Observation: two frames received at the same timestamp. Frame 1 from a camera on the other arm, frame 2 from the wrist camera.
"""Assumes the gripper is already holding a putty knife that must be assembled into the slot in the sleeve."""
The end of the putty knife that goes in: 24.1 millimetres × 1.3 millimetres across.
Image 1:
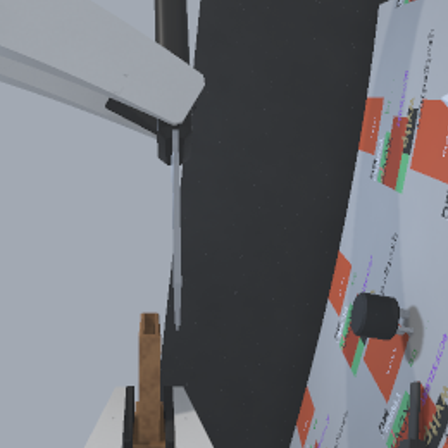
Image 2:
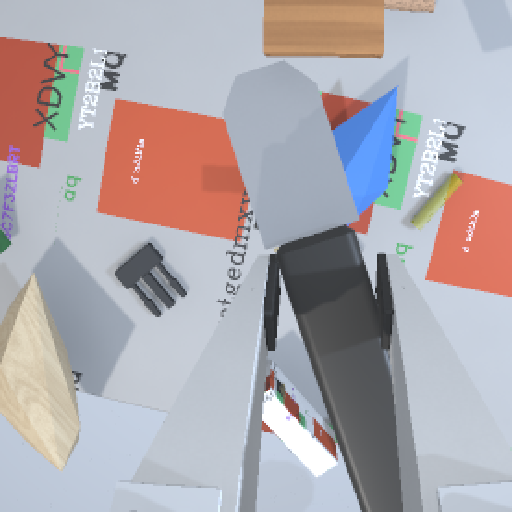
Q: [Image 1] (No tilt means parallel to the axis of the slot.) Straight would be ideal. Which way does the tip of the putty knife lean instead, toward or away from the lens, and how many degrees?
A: Toward the lens, 18°
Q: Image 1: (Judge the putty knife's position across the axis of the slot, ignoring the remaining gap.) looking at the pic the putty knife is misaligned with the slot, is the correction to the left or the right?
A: to the left
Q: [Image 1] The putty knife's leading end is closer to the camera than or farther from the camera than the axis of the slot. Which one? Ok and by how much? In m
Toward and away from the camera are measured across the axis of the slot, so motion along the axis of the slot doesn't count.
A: closer, 0.0155 m
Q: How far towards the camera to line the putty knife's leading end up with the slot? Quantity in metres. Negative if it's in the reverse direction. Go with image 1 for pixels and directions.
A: -0.0155
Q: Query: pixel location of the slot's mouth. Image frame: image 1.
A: (149, 322)
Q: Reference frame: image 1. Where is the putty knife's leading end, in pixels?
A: (177, 328)
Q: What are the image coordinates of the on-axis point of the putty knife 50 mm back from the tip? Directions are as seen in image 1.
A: (173, 126)
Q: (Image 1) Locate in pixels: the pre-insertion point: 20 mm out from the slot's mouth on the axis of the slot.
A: (150, 244)
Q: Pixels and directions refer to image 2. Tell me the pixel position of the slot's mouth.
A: (323, 55)
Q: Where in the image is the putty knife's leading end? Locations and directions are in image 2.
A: (259, 68)
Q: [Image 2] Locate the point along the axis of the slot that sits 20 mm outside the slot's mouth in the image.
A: (322, 139)
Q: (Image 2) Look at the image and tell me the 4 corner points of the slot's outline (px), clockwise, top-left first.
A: (268, 53), (378, 55), (377, 57), (269, 56)
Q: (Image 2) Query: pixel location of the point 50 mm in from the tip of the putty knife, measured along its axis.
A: (321, 262)
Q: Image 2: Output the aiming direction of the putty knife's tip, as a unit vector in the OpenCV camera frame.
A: [-0.30, -0.95, -0.11]
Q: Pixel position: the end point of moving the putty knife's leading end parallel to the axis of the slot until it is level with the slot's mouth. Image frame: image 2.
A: (260, 60)
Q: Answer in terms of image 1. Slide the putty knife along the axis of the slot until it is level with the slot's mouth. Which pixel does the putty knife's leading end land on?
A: (177, 337)
